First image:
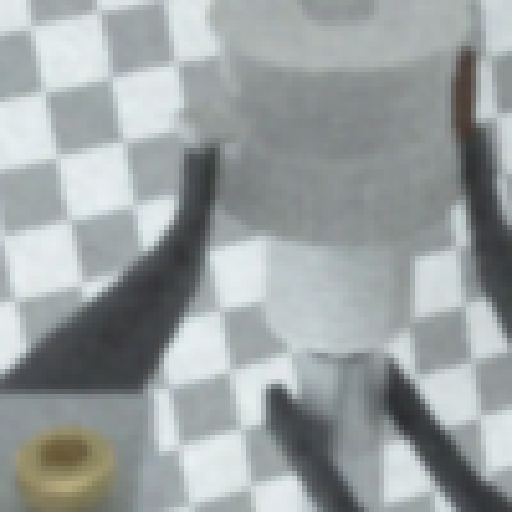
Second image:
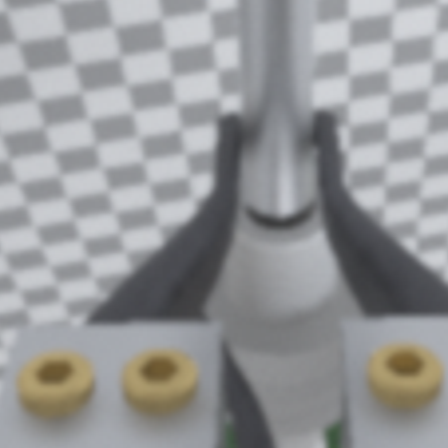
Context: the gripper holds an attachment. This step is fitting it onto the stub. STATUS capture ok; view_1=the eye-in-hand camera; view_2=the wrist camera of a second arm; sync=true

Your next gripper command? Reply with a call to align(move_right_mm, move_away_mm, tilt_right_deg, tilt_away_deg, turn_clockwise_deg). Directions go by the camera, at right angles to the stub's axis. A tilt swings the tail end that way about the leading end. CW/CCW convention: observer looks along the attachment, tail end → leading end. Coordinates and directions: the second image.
align(-0.1, -0.1, 0, 0, 0)
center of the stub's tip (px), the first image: (341, 333)
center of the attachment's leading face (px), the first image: (339, 311)
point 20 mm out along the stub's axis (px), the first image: (340, 159)
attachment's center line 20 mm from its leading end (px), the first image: (338, 134)
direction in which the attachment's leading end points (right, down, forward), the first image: [0.00, 0.92, 0.40]
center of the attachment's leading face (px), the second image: (280, 204)
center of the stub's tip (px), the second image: (278, 190)
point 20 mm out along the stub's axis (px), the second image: (280, 296)
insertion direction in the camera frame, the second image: [-0.01, -0.82, -0.57]
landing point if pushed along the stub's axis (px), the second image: (279, 189)
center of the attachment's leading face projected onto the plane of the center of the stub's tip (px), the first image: (339, 333)
